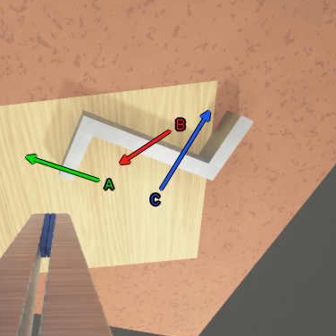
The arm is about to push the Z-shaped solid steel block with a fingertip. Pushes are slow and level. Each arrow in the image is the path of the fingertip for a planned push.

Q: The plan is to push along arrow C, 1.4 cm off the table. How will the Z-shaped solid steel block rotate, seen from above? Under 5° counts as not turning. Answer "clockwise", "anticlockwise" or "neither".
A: anticlockwise
